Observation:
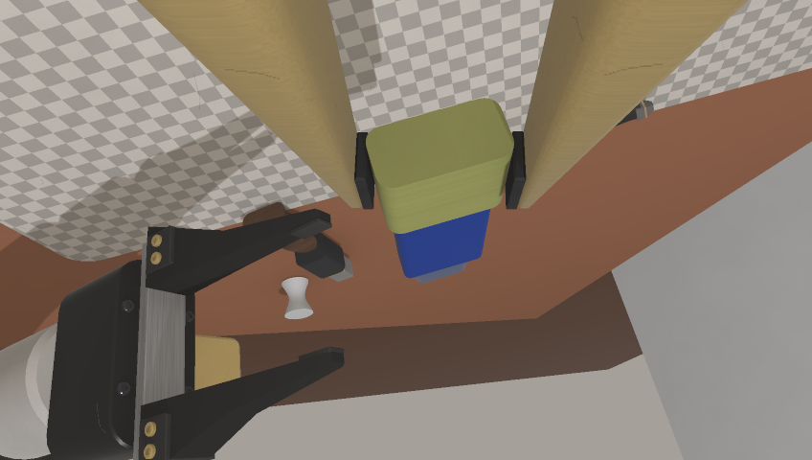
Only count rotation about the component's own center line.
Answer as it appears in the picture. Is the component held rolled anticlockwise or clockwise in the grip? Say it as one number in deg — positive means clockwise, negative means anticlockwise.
-17
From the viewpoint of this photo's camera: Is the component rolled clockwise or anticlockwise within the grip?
Anticlockwise
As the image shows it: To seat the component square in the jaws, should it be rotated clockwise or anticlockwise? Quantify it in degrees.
17° clockwise
